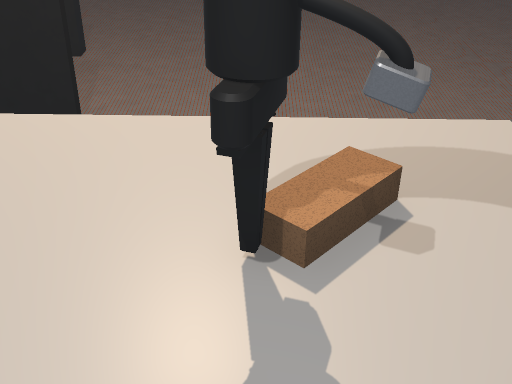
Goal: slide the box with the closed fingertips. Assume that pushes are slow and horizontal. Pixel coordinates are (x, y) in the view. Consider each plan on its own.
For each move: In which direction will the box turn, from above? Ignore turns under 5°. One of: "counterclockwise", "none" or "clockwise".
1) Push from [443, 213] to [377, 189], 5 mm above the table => counterclockwise
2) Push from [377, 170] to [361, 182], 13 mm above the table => none
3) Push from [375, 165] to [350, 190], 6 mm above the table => none
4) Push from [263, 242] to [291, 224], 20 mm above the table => none
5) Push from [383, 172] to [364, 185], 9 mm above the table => none
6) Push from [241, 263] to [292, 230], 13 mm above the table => none
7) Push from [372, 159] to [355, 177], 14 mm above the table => none
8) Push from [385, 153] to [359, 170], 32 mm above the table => none
